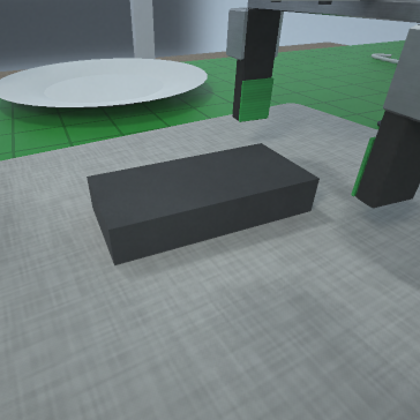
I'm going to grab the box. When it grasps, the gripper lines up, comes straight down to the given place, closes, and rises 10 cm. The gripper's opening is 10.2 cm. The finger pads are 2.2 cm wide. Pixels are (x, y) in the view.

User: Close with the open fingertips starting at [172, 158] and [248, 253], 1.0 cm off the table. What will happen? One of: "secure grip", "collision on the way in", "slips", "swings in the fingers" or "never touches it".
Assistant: secure grip
